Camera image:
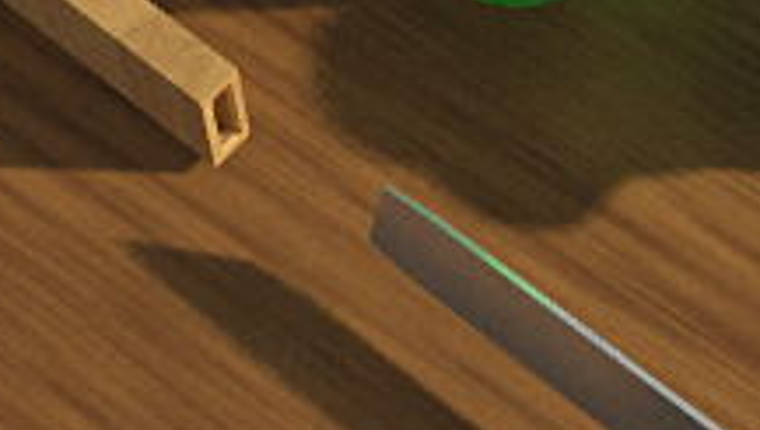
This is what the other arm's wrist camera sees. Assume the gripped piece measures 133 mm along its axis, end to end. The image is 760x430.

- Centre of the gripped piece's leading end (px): [377, 212]
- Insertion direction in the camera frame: [-0.75, -0.58, 0.31]
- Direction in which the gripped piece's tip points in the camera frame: [-0.76, -0.58, 0.31]
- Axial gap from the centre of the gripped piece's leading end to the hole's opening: 24.3 mm
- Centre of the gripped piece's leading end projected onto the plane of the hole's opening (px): [233, 102]
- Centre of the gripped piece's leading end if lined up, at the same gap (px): [369, 230]

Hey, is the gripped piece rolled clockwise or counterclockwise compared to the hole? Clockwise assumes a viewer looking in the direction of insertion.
Clockwise

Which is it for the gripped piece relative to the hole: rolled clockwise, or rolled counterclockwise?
Clockwise

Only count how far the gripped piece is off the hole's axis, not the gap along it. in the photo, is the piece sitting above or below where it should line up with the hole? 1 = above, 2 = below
1

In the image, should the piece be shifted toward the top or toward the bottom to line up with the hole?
Toward the bottom

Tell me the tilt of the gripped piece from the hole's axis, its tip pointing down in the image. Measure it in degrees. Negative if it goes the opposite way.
0
